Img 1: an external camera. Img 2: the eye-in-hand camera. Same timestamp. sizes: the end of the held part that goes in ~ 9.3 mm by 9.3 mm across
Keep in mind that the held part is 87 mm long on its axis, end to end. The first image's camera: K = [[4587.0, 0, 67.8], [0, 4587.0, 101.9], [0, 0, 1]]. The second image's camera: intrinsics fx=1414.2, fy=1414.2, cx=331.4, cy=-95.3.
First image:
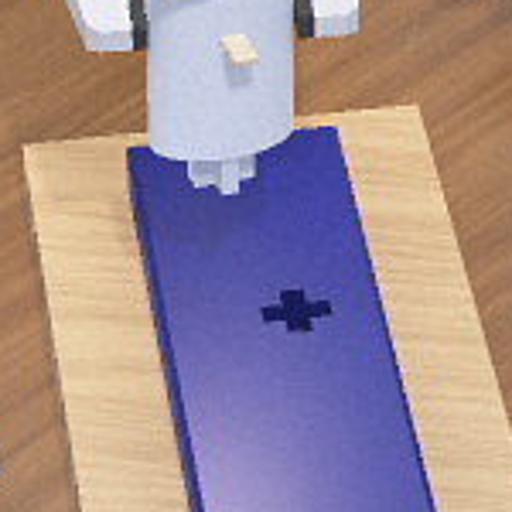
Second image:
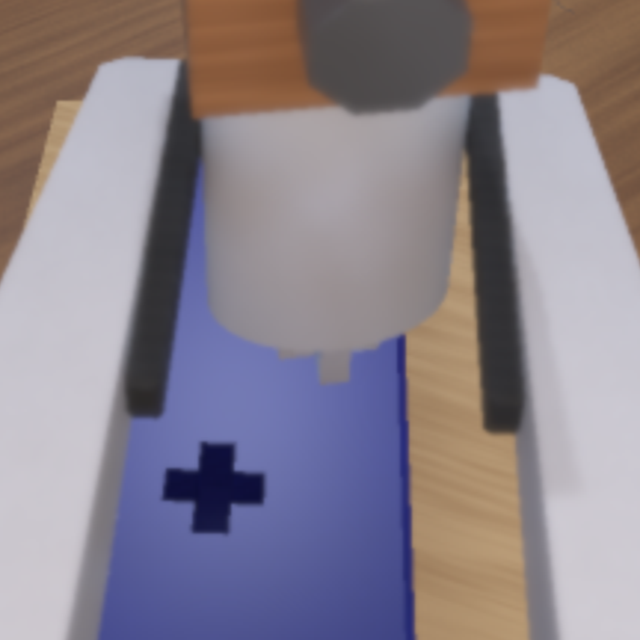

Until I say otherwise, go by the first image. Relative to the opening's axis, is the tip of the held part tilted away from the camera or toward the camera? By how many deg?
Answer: 2 deg toward

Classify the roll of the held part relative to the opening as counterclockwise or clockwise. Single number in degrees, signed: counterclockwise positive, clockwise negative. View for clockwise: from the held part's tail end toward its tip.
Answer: 10

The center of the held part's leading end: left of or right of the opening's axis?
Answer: Left

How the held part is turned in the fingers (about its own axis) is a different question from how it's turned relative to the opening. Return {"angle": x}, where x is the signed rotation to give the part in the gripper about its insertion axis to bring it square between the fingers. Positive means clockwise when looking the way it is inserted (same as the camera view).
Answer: {"angle": 11}

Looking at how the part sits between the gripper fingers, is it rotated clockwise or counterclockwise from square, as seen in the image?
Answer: Counterclockwise

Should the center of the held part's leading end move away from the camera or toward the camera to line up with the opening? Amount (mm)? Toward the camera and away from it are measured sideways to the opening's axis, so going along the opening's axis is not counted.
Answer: 0.3 mm toward

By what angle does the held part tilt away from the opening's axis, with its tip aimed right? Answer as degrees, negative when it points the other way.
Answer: -1
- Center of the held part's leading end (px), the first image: [221, 177]
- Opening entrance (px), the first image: [296, 311]
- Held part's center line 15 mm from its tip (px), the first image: [220, 91]
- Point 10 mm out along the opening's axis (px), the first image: [294, 258]
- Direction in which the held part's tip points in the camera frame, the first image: [0.03, 0.84, 0.55]
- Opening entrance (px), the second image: [214, 486]
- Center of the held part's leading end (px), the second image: [326, 342]
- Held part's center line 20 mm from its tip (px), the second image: [332, 192]
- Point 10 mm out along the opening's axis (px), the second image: [215, 425]
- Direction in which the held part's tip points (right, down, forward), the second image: [-0.03, 0.81, 0.58]
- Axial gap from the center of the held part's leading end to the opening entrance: 24.9 mm
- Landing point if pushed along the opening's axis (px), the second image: [313, 504]
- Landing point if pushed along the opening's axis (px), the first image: [227, 312]

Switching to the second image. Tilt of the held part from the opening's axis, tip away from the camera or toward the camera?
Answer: Away

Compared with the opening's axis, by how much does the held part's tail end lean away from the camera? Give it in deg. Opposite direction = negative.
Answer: -2

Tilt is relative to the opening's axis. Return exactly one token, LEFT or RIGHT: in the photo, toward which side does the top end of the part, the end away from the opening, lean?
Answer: LEFT
